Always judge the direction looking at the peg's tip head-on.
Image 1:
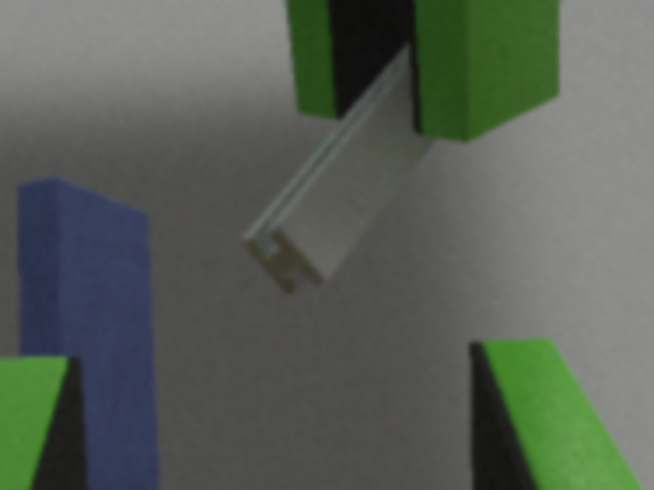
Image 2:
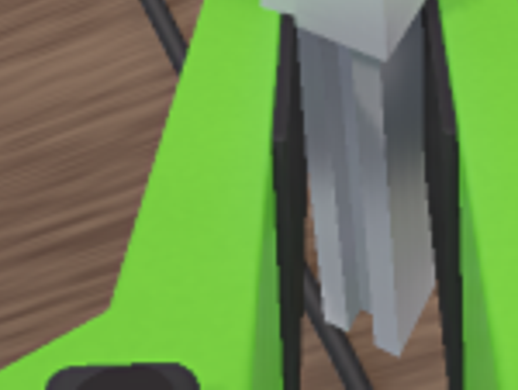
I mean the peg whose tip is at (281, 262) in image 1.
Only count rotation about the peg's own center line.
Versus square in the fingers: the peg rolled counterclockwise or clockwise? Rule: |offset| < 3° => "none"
Counterclockwise
